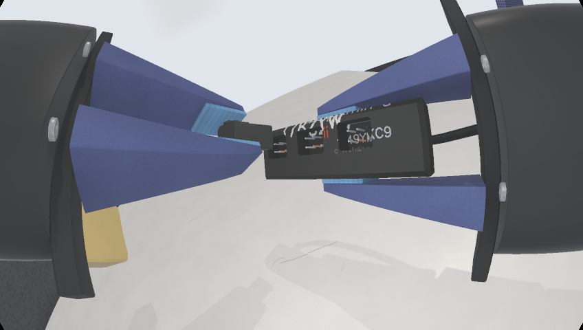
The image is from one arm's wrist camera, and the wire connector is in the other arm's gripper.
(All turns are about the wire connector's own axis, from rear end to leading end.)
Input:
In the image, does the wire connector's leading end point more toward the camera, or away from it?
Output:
Away

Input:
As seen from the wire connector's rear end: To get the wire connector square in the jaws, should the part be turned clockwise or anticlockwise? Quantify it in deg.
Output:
32 degrees anticlockwise

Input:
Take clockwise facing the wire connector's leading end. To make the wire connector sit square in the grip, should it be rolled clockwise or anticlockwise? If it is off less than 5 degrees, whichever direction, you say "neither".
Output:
Clockwise

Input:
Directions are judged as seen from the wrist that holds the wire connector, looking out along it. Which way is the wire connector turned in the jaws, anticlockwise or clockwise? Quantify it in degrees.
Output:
32 degrees clockwise

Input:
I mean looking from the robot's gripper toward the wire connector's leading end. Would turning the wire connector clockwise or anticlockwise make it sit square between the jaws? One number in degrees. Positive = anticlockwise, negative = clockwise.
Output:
+32
